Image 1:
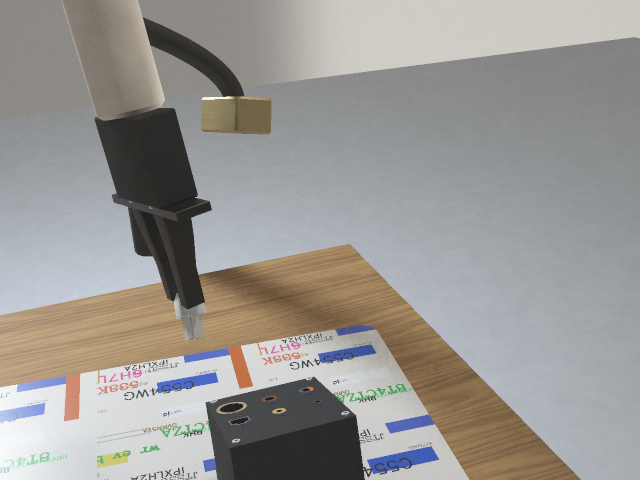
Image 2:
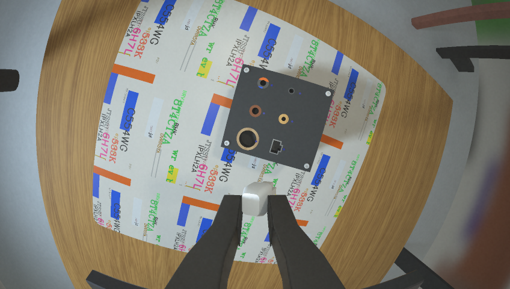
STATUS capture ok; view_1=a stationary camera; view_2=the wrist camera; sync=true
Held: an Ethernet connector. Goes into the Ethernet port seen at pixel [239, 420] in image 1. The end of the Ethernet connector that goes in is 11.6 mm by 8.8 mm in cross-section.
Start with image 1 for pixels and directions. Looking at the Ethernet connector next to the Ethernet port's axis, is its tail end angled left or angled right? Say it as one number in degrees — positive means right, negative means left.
-1

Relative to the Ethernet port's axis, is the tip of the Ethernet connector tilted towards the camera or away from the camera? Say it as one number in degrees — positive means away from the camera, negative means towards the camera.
-17

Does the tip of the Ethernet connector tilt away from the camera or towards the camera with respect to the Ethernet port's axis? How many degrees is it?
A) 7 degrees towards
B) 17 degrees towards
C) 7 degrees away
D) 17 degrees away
B

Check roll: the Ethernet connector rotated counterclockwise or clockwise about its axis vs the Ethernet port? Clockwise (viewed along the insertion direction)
Counterclockwise

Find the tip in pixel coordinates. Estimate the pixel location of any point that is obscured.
(195, 339)

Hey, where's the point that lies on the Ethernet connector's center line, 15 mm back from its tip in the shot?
(191, 316)

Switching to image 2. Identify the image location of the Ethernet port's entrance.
(275, 146)

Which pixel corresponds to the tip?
(268, 189)

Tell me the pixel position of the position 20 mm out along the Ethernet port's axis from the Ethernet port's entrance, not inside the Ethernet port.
(275, 150)

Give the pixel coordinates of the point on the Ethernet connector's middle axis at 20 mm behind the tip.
(258, 198)

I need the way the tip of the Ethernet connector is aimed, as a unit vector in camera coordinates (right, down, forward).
[0.36, -0.04, 0.93]

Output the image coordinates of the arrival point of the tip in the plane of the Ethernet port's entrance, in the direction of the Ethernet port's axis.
(269, 166)

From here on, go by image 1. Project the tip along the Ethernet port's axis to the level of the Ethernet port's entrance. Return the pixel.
(210, 428)

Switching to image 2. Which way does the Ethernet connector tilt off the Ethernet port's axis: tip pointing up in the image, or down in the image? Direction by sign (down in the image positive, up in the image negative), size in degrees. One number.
5

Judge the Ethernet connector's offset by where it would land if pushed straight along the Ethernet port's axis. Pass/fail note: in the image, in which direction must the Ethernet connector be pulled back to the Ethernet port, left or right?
Right

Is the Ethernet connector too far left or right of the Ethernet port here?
left
